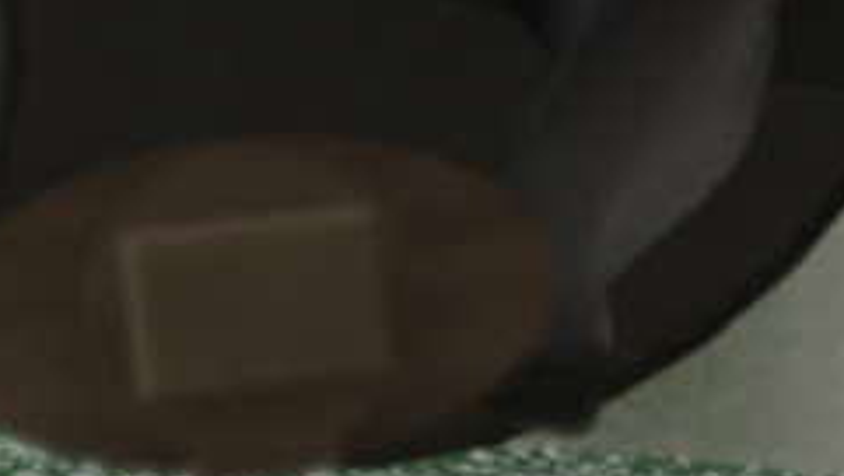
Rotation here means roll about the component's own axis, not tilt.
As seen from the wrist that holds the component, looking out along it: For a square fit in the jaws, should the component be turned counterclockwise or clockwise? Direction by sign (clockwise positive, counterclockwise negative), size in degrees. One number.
-20
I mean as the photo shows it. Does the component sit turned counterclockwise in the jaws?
yes
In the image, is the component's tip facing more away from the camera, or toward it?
toward
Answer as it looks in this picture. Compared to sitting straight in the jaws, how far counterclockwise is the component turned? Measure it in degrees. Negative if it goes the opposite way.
+20
